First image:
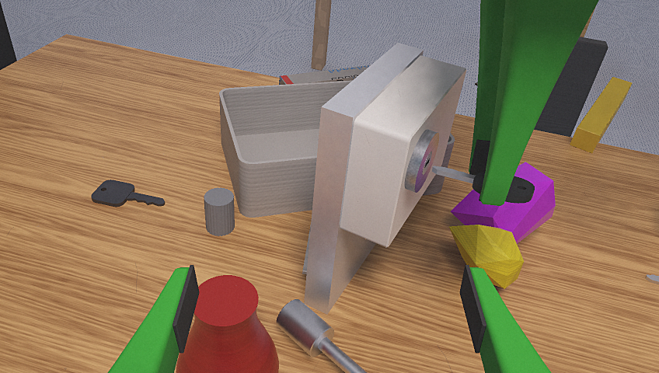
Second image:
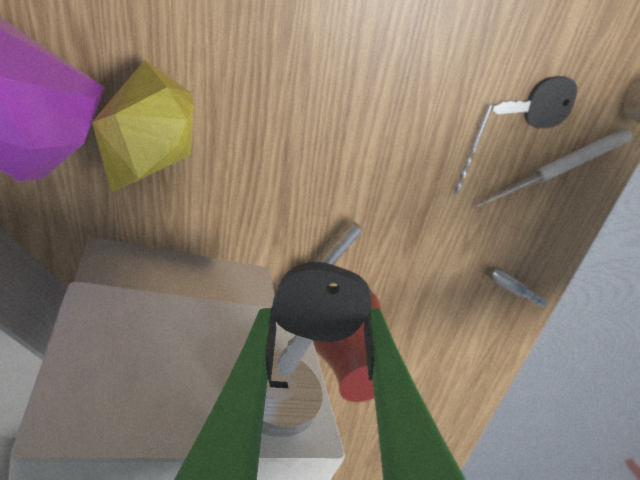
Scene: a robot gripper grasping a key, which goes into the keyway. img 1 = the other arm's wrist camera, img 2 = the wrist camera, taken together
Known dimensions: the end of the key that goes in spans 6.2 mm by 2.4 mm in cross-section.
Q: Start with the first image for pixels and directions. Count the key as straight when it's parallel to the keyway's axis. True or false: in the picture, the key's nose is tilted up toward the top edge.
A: False
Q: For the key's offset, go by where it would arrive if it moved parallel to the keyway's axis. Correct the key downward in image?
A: No
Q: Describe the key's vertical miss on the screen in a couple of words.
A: Too far down
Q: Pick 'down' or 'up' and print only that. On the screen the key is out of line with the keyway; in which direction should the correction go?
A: up
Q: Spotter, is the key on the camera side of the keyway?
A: No
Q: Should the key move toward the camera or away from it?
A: toward
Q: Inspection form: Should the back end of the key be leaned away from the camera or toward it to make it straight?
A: The back end should be leaned 4° away from the camera.
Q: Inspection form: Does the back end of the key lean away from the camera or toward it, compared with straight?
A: The back end leans 4° toward the camera.
